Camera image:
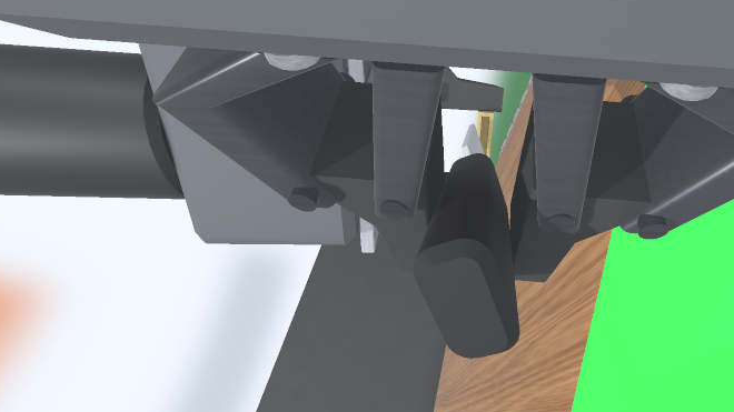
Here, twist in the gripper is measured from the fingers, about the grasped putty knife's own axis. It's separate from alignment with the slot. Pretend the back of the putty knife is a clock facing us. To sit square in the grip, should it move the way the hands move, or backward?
It should move the way the hands move, 23°.

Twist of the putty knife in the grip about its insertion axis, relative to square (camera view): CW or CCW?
CCW

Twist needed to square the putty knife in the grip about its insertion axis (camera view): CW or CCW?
CW

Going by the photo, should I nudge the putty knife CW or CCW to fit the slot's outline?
Nudge it 23° CW.
